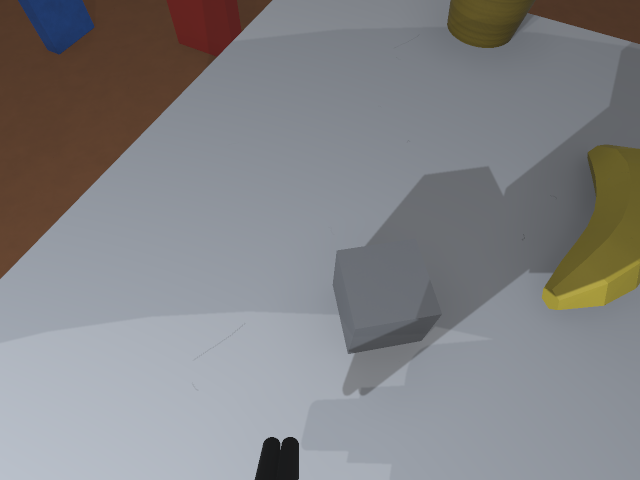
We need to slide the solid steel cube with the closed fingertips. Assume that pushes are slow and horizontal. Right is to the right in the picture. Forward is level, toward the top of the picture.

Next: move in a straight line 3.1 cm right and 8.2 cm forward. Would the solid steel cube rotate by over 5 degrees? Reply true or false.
true
